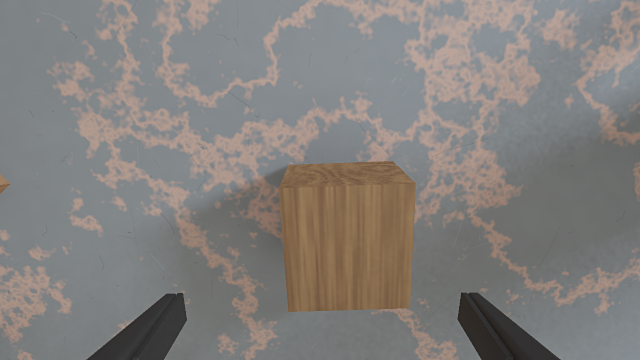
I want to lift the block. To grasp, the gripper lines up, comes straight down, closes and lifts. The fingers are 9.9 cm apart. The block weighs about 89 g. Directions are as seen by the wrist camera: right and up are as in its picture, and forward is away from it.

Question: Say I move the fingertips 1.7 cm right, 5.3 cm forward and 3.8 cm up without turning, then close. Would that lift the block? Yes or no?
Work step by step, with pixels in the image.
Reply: Open fingertips: (260, 194) and (445, 193)
Their height above the table: 0.8 cm
Way in: clear.
The fingers overlap it by 3.5 cm from their tips.
Width at the pads: 5.6 cm
Once gripped, the pads press on it head-on.
Weight: about 89 g
Center of mass: (344, 230), 1.5 cm horizontally from the middle of where it's gripped
The pads can hold that.
Answer: Yes
